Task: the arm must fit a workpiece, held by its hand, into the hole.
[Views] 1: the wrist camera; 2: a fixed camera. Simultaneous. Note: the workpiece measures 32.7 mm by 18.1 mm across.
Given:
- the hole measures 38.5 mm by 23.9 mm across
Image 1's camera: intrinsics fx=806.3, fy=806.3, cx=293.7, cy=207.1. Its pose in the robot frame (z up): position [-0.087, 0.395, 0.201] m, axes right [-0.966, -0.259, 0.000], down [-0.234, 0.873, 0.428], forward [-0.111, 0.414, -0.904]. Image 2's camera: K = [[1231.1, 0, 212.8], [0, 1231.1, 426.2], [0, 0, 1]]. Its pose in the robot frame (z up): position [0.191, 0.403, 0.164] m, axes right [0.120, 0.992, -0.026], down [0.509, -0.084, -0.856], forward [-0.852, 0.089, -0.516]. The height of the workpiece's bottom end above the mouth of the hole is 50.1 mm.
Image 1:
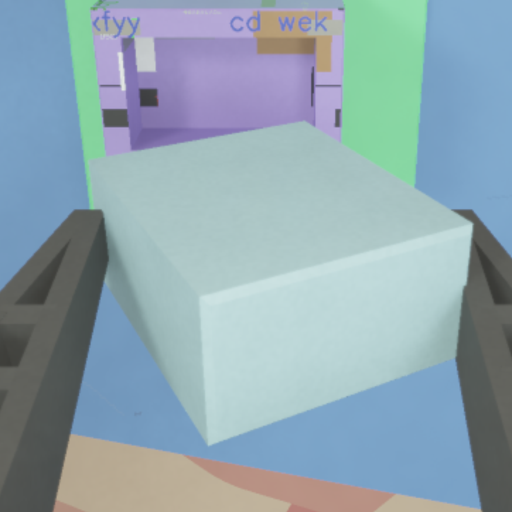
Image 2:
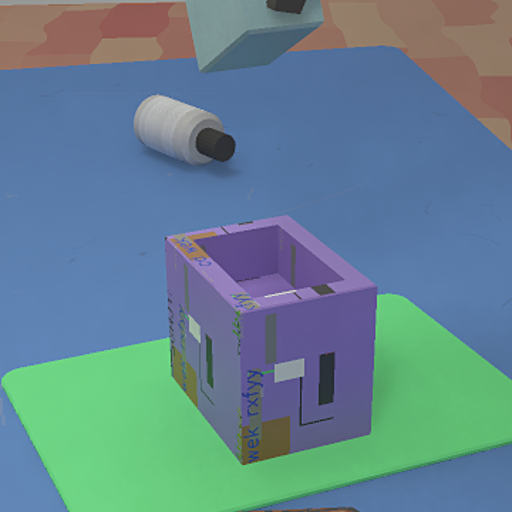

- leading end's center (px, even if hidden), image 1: (203, 195)
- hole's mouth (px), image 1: (220, 95)
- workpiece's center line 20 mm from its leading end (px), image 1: (264, 253)
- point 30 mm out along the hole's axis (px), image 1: (206, 149)
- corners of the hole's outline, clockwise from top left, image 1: (120, 37), (316, 37), (314, 150), (131, 150)
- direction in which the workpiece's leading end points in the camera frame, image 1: [-0.47, -0.38, 0.80]
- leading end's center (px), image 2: (259, 50)
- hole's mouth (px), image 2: (265, 259)
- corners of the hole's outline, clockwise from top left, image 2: (192, 239), (277, 224), (345, 280), (252, 298)
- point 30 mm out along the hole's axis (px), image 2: (265, 139)
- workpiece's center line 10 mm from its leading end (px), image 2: (250, 6)
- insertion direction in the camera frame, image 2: [0.03, 0.86, 0.52]
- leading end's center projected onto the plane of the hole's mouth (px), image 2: (260, 257)
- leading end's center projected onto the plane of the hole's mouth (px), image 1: (228, 92)
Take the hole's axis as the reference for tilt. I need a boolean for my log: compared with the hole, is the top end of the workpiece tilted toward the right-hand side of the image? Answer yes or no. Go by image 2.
no
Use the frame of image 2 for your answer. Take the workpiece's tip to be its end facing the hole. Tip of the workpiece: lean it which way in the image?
Left
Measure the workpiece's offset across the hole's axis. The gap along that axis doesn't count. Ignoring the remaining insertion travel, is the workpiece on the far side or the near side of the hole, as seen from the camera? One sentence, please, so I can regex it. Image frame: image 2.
It is on the far side.
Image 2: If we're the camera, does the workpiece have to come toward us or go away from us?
toward us
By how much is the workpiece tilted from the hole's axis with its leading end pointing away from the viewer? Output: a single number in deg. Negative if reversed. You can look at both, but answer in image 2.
-26
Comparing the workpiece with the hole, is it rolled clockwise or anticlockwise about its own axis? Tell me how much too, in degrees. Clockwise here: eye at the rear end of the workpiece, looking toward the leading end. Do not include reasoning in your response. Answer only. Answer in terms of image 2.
0°
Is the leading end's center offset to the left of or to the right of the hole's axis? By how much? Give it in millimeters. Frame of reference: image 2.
1.2 mm left
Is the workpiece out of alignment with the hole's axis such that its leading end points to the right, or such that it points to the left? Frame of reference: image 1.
left
